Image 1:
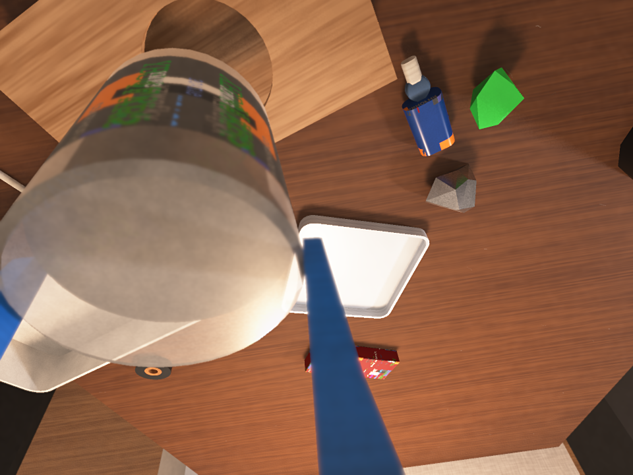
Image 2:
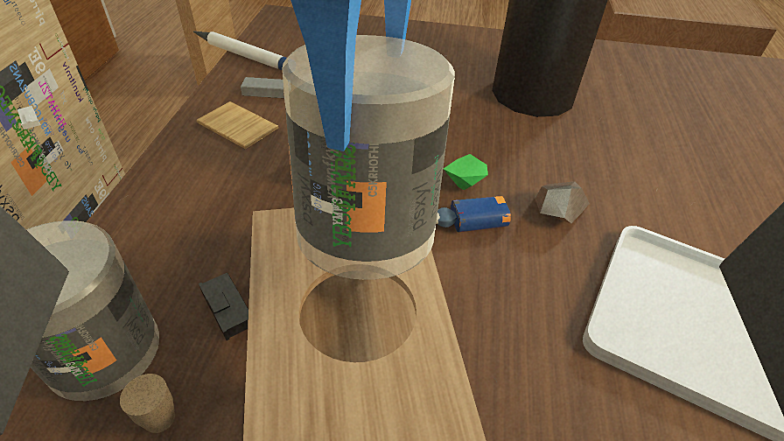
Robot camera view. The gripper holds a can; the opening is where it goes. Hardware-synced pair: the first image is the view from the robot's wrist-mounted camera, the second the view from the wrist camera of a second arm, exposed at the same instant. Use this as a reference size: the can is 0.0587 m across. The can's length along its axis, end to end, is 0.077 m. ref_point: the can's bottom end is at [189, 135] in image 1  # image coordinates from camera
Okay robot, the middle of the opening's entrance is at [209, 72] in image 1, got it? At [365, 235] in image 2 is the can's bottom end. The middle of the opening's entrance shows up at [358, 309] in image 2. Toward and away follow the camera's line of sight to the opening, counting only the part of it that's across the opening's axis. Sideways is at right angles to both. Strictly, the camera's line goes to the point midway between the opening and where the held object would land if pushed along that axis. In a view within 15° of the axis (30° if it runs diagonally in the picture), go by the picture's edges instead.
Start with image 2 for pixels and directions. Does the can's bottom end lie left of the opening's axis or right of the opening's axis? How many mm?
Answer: Right, 4 mm
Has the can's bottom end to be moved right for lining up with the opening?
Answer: No
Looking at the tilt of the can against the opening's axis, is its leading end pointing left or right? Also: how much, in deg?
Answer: Left, 0.9°
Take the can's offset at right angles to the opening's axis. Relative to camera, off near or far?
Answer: Near
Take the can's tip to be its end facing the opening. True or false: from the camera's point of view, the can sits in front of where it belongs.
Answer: True
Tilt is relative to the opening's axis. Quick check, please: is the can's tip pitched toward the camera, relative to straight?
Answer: Yes
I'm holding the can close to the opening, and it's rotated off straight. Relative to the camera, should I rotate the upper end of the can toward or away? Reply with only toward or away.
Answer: toward
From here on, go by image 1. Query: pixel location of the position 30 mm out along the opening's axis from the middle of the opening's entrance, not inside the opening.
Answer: [198, 96]
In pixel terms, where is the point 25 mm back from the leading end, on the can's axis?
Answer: [184, 169]
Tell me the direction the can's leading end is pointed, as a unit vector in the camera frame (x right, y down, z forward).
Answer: [-0.20, -0.63, 0.75]
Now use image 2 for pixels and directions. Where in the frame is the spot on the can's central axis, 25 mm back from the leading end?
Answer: [366, 187]
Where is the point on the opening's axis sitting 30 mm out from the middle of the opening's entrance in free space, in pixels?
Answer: [357, 272]
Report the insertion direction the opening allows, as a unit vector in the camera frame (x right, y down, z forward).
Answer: [-0.04, 0.70, 0.71]
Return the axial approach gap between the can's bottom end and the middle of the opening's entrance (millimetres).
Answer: 57 mm
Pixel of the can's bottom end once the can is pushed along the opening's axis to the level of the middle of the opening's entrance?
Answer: [365, 311]
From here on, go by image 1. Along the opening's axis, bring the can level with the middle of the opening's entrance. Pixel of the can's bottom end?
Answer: [211, 81]
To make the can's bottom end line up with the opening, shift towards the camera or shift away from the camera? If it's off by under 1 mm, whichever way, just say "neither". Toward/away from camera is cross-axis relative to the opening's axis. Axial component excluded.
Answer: Towards
